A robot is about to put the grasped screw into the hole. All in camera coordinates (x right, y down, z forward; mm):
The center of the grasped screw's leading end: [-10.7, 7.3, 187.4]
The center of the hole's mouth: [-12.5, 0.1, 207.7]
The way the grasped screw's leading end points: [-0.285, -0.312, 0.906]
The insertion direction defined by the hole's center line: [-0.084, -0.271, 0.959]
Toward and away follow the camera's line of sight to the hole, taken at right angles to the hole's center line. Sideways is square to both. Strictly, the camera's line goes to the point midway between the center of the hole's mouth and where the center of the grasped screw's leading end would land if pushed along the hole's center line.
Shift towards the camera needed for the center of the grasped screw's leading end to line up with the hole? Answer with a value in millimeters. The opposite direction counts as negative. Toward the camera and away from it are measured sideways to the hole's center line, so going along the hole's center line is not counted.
1
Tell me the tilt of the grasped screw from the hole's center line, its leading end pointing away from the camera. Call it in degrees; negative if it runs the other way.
-4
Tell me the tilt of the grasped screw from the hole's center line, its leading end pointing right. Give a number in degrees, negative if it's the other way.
-11
